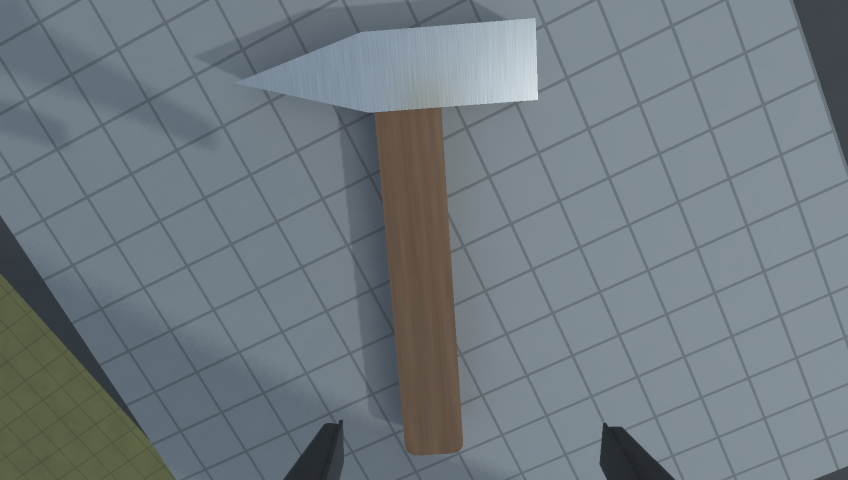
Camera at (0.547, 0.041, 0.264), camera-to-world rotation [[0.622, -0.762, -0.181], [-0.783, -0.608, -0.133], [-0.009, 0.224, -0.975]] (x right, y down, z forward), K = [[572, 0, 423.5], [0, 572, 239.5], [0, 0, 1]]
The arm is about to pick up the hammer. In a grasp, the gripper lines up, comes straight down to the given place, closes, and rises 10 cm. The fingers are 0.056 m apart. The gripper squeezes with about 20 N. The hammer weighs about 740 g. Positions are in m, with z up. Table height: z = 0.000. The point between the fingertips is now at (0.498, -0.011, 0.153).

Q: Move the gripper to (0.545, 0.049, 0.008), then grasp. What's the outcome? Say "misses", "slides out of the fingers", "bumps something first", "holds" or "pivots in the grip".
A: bumps something first

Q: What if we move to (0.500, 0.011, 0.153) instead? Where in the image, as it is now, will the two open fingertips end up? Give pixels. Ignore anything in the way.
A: (265, 376) and (529, 379)

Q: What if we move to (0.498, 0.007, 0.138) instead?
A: (293, 365) and (529, 368)

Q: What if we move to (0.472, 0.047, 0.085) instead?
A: (184, 279) and (354, 281)

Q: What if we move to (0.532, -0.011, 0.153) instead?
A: (442, 324) and (714, 327)

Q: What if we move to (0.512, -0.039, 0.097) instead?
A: (466, 359) and (644, 361)

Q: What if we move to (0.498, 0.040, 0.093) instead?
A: (240, 239) and (422, 241)

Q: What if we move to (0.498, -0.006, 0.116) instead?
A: (348, 356) and (549, 358)

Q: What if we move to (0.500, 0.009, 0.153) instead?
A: (273, 379) and (536, 382)
